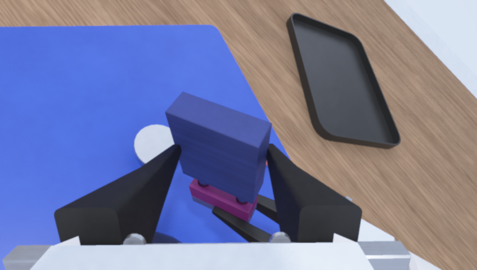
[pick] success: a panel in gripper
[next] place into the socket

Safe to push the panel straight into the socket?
Yes. It's lined up and straight, so guide it straight in.

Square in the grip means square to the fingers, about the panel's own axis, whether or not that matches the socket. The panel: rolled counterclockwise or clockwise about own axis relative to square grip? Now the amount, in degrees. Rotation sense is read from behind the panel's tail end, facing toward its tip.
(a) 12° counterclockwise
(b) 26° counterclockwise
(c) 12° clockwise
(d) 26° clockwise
d

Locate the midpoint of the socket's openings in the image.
[223, 189]

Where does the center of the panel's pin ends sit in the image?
[223, 188]

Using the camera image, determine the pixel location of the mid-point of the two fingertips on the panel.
[223, 147]

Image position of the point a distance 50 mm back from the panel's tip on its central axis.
[219, 143]

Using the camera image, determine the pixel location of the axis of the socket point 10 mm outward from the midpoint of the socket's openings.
[222, 181]

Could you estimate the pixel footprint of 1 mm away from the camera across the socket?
1.4

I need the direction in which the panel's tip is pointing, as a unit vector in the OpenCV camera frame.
[0.00, 0.61, 0.79]

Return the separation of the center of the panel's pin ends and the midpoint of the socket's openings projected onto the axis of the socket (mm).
1.0 mm

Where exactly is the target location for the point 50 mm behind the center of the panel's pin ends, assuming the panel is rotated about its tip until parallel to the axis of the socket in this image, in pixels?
[219, 143]

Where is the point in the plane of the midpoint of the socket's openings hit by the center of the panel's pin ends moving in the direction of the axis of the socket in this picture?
[223, 189]
